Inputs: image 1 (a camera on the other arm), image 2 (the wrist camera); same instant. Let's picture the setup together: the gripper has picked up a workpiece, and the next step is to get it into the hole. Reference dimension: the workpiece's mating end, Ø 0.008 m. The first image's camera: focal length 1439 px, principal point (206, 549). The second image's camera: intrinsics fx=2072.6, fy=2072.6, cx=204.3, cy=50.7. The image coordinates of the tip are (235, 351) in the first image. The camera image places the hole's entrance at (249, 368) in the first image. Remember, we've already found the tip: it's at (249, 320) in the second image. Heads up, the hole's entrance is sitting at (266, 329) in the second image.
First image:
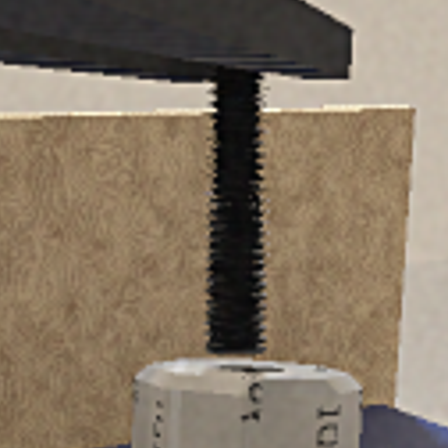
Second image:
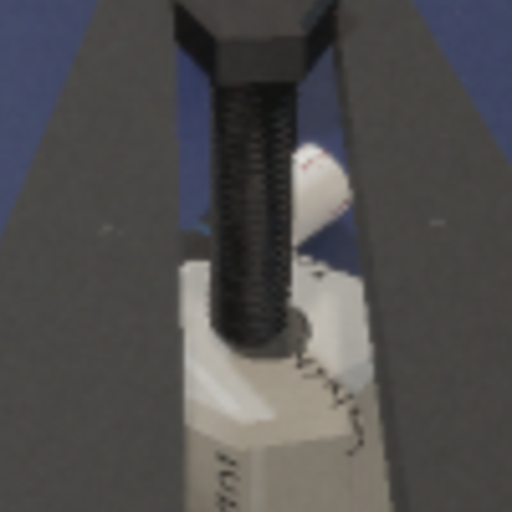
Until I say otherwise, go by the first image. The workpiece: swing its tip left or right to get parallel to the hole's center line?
Left
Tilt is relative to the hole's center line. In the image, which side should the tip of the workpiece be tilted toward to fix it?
Left
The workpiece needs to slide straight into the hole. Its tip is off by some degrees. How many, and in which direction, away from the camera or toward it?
3.7 degrees, away from the camera.
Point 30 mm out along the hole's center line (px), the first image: (261, 115)
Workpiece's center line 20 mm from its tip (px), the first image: (236, 184)
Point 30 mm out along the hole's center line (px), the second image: (270, 77)
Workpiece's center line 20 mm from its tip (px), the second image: (252, 165)
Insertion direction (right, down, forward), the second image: [0.00, 0.82, 0.57]
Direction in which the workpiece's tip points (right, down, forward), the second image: [0.00, 0.78, 0.63]
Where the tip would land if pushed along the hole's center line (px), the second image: (248, 336)
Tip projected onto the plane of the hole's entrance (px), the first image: (234, 368)
